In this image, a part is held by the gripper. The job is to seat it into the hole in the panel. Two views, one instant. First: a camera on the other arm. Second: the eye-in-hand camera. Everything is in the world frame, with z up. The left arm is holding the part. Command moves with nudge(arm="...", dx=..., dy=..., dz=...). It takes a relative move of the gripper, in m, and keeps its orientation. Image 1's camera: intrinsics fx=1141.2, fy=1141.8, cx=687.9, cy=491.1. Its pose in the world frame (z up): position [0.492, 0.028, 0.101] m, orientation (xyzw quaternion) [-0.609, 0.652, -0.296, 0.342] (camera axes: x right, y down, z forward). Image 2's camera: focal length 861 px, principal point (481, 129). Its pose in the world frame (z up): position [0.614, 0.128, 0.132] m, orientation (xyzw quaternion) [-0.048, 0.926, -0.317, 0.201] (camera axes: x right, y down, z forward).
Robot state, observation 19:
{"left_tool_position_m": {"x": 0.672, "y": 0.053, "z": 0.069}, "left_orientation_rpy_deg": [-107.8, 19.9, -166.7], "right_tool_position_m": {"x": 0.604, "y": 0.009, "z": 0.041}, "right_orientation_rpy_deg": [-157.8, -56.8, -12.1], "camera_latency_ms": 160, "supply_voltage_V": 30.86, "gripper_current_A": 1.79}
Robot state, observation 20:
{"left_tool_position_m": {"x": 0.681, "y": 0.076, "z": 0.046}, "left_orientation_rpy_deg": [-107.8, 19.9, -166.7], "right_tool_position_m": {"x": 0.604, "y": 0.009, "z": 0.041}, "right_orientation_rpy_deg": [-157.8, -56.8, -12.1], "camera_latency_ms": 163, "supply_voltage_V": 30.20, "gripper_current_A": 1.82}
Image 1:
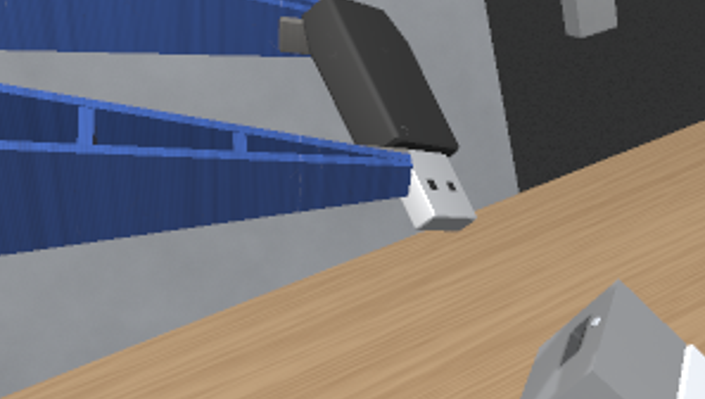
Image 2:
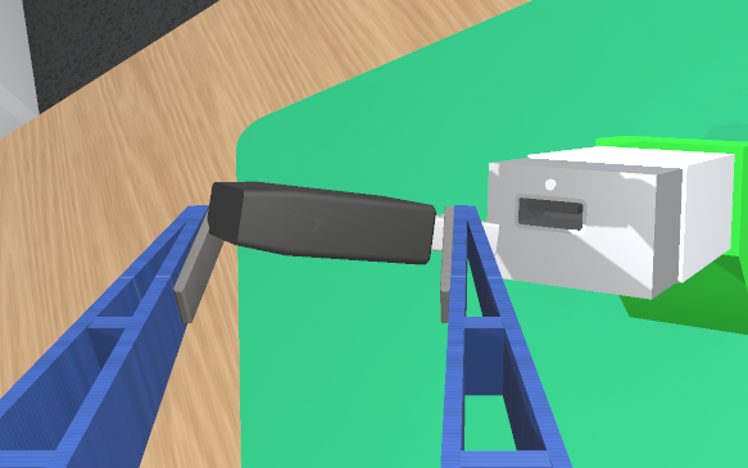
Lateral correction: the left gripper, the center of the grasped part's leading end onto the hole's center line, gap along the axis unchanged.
nudge(arm="left", dx=0.000, dy=0.000, dz=0.000)
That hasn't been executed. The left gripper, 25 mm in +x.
nudge(arm="left", dx=0.025, dy=0.000, dz=0.000)
